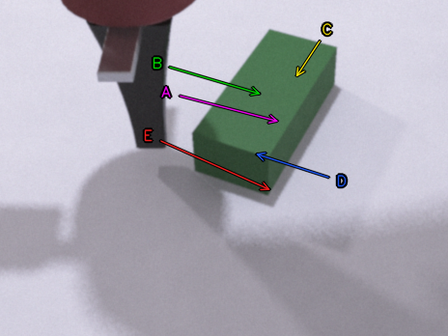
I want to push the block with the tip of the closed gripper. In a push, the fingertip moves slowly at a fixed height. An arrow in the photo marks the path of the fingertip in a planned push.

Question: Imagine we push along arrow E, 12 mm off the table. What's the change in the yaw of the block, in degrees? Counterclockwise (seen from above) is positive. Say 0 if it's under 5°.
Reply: 41
